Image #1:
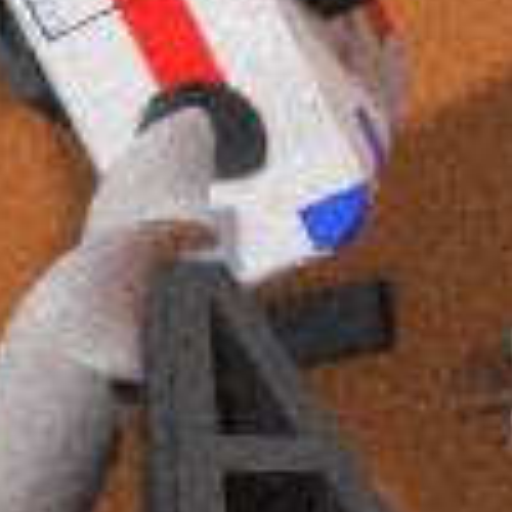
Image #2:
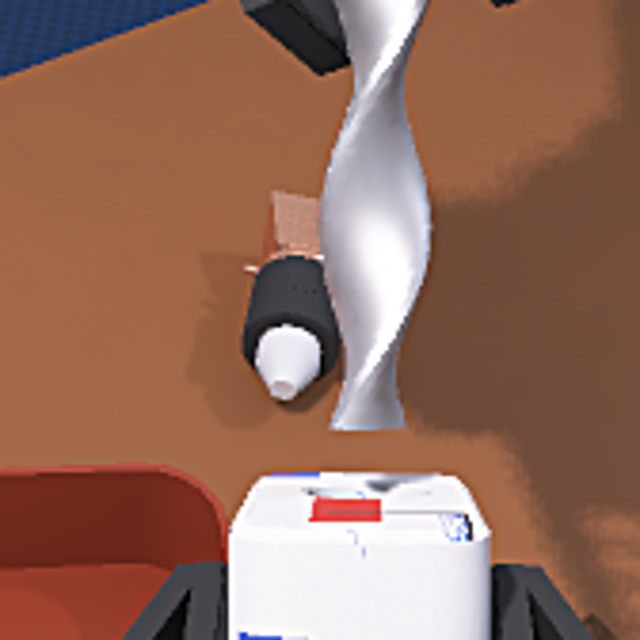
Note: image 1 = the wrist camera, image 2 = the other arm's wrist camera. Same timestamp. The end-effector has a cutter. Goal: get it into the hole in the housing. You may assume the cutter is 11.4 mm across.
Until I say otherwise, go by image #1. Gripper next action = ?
Swing the cutter's rear end 3° up in the image, pivoting on its leading end. Then guide it straight in.
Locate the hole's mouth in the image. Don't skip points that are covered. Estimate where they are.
[201, 146]
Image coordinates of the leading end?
[187, 164]
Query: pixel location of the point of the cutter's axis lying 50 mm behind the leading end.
[46, 413]
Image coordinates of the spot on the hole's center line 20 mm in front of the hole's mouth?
[158, 214]
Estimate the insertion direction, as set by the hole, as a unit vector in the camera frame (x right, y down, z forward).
[0.25, -0.22, 0.94]
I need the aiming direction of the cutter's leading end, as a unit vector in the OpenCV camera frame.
[0.26, -0.27, 0.93]
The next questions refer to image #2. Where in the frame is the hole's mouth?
[367, 490]
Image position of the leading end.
[368, 427]
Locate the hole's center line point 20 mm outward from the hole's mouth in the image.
[368, 292]
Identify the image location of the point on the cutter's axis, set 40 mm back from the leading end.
[381, 30]
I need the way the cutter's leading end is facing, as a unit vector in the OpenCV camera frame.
[-0.03, 1.00, 0.01]
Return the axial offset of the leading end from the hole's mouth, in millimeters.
6.4 mm
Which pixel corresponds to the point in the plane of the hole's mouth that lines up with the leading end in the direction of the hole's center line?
[368, 490]
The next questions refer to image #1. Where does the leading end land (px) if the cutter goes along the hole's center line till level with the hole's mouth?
[199, 144]
